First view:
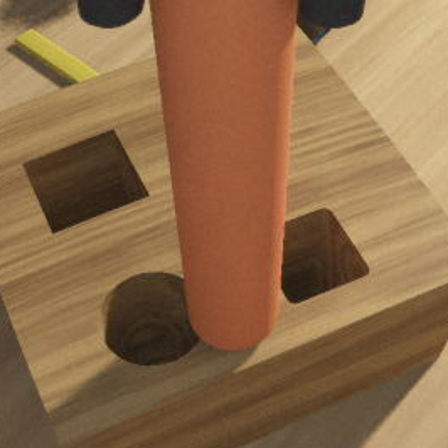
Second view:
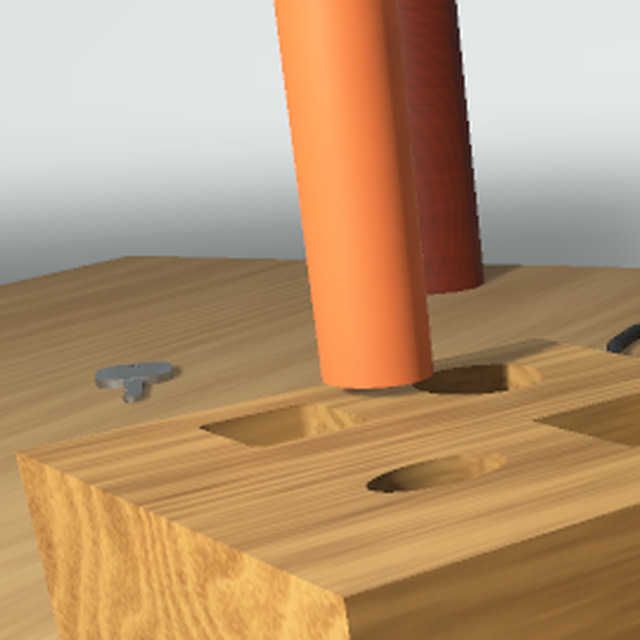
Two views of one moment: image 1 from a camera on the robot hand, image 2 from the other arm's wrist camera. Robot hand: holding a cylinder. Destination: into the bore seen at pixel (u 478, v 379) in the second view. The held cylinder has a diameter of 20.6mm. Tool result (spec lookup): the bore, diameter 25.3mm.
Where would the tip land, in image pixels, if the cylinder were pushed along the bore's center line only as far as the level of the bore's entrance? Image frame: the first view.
(233, 316)

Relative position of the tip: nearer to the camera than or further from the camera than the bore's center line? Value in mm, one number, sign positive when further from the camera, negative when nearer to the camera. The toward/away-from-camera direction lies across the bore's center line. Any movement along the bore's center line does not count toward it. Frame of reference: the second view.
-3

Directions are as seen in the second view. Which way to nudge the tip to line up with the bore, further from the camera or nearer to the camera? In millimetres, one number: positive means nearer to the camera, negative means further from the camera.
-3

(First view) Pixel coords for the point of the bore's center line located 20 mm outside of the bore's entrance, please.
(144, 270)

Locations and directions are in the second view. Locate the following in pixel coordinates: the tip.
(378, 375)

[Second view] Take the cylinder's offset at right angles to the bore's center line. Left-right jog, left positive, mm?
-19 mm

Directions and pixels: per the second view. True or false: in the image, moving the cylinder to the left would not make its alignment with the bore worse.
False

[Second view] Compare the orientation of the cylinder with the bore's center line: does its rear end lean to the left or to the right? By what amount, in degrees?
Right, 1°

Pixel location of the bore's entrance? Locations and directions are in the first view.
(152, 317)

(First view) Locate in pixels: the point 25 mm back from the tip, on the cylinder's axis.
(231, 247)

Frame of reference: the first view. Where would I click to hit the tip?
(233, 310)

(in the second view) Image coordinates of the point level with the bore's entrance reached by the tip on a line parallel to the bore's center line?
(380, 390)

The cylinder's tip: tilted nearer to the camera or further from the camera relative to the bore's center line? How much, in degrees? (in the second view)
0°

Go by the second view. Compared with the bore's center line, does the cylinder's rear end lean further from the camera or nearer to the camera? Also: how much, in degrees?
0°

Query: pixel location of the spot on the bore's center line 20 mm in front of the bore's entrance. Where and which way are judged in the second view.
(467, 272)

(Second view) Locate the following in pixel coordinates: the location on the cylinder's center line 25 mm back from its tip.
(363, 237)

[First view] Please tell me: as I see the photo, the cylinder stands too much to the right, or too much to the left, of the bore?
Too much to the right

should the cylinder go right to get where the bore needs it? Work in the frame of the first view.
no
